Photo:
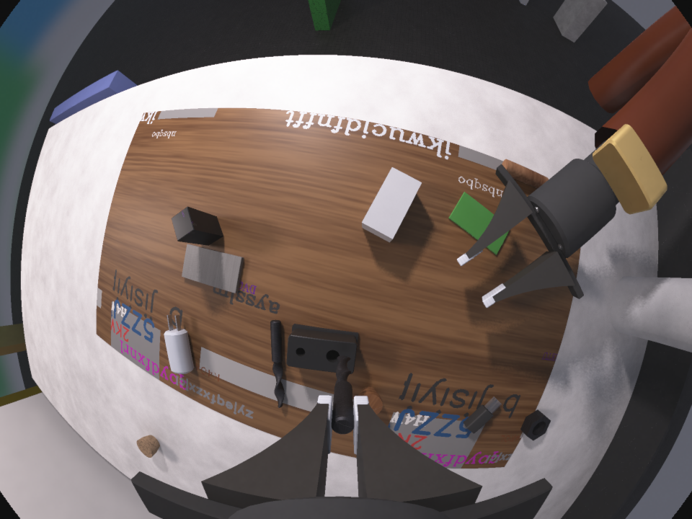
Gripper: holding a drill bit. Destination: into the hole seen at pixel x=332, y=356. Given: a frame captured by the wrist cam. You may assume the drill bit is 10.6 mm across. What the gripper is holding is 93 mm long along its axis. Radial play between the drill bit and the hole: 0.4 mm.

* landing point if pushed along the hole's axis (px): [343, 353]
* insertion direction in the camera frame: [0.00, 0.02, 1.00]
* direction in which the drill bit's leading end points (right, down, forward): [0.00, 0.02, 1.00]
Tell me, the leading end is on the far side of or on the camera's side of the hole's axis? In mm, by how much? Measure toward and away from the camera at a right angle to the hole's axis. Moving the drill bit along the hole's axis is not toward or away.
3.5 mm to the camera's side
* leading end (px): [343, 358]
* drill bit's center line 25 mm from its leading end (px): [343, 370]
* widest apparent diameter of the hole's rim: 14 px
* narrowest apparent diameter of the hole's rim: 12 px
